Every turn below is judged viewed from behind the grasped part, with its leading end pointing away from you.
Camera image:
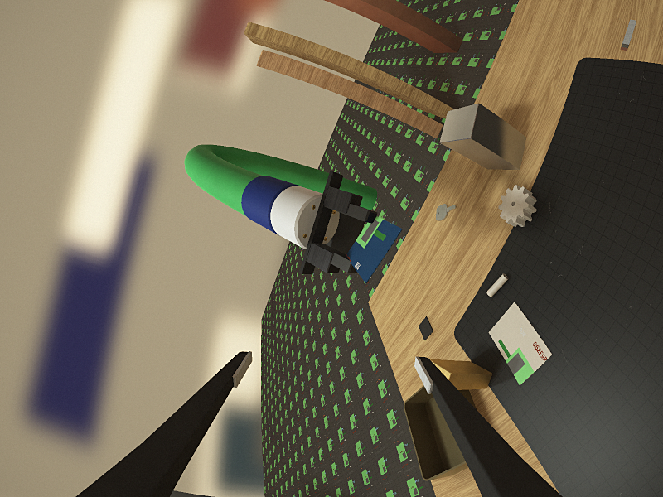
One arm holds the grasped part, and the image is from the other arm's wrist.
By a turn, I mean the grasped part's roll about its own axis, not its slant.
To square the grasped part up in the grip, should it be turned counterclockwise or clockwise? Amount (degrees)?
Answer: 16° clockwise
